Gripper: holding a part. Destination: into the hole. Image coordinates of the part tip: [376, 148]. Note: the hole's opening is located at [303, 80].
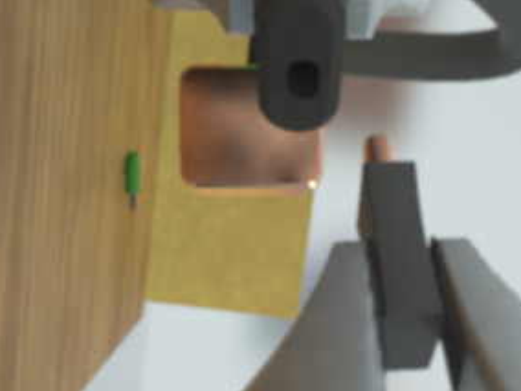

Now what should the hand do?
Tilt the part's rear end 2 degrees to the left, pivoting on its tip. Move the part 12 mm to the left and 14 mm nearer to the camera. Then push it straight in.
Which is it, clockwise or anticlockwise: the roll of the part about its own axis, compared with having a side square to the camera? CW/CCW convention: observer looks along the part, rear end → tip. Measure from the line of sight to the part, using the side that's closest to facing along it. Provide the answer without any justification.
clockwise
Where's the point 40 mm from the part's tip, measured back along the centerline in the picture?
[407, 343]
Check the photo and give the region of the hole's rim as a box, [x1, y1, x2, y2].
[286, 60, 320, 99]
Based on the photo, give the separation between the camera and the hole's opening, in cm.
10.9 cm
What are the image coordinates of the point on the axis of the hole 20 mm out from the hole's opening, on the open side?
[304, 168]
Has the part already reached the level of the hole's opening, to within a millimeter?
no
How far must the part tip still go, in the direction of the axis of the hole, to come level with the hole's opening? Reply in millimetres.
3 mm
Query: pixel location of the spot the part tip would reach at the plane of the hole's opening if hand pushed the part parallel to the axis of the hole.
[375, 137]
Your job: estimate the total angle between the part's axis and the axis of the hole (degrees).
2 degrees
